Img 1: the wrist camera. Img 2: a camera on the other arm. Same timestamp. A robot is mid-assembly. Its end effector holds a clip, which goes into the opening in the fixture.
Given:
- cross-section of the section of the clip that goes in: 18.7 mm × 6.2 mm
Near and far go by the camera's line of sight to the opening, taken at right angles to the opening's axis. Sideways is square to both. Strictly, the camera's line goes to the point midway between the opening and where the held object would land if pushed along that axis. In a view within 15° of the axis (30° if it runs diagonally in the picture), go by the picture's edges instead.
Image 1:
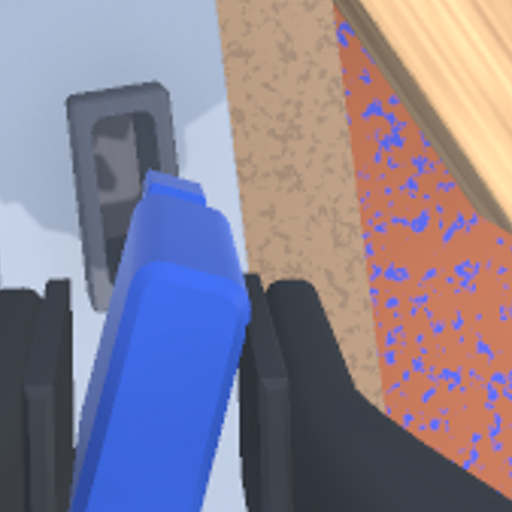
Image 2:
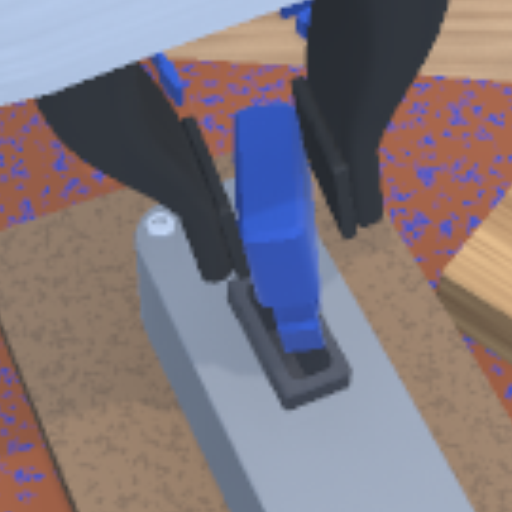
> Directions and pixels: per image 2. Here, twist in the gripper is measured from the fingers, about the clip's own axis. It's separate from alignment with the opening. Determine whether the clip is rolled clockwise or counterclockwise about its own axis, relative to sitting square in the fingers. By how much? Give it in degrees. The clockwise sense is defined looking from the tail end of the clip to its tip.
Clockwise, 17°

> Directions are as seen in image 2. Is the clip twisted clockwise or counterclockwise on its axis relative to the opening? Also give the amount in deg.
Clockwise, 22°

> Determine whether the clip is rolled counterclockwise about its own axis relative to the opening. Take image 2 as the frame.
No

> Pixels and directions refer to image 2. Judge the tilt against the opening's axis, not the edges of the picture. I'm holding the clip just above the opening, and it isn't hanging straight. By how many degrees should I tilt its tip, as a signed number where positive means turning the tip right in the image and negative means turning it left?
-10°

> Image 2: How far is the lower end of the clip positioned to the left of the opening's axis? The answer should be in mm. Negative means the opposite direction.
-1.7

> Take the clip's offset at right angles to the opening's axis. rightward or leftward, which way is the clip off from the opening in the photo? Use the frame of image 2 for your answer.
rightward

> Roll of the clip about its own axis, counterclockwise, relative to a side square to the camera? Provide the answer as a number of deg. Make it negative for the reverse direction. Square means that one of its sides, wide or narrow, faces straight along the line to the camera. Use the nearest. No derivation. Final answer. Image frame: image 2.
-9

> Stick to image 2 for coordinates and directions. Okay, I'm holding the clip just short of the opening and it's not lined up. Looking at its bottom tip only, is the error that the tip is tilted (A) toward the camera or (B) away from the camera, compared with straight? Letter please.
B

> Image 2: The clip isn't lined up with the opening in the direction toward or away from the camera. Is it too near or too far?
Too near

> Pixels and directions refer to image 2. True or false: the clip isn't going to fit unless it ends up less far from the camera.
False
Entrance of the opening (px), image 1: x=131, y=199
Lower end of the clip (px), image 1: x=154, y=252
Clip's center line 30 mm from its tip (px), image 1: x=157, y=379
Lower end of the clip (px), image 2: x=301, y=303
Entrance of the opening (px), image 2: x=288, y=325
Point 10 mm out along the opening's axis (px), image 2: x=291, y=293
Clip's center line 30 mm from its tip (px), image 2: x=275, y=199
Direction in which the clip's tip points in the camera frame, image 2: [0.19, 0.49, 0.85]
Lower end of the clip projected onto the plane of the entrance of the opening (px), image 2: x=297, y=338
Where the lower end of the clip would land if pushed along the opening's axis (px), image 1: x=137, y=223

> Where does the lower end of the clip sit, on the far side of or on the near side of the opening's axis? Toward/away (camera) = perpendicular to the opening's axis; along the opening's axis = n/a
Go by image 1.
Far side

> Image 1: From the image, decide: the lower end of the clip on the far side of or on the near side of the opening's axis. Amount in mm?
Far side, 2.7 mm
